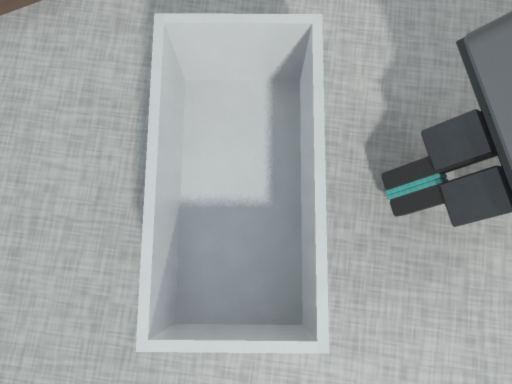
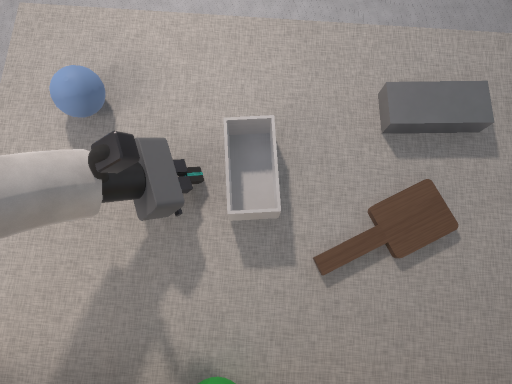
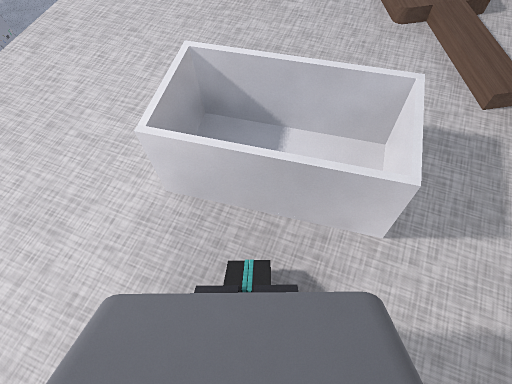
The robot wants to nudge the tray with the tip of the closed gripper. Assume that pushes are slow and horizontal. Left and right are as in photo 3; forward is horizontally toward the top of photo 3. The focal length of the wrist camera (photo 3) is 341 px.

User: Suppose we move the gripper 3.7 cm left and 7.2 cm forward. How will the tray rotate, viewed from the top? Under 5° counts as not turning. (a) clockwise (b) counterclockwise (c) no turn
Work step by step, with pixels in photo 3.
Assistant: The push goes from (249, 268) to (190, 153).
In photo 3, it goes mostly up.
The center of mass is at (282, 144). Projected to the push's height, it's at (281, 156).
The push's line passes left of the center of mass.
Pushing up, left of the center of mass, turns it clockwise.
Answer: a
